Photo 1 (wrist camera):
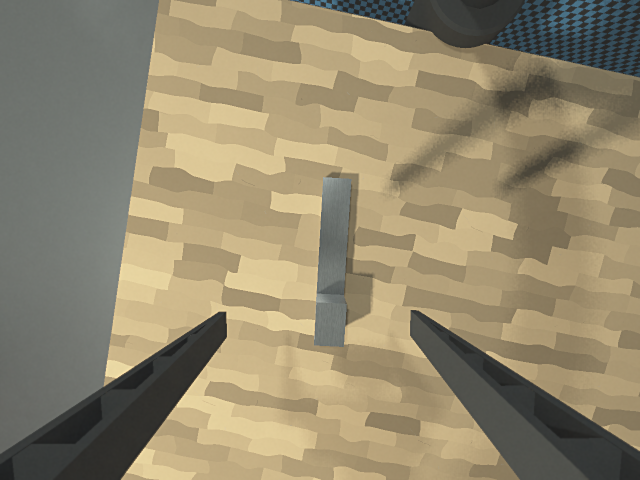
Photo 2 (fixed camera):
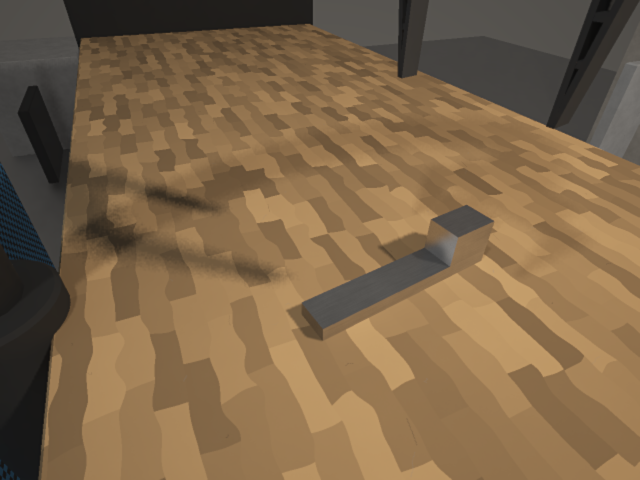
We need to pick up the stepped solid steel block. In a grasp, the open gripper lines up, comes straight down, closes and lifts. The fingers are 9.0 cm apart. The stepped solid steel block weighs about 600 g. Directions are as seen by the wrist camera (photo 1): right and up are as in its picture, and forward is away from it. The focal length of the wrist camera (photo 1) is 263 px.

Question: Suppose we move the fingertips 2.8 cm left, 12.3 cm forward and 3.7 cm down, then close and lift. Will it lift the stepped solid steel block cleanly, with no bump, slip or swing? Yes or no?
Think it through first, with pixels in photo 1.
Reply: Open fingertips: (242, 322) and (336, 321)
Their height above the table: 2.1 cm
Way in: a finger hits the stepped solid steel block at (342, 336).
Answer: No
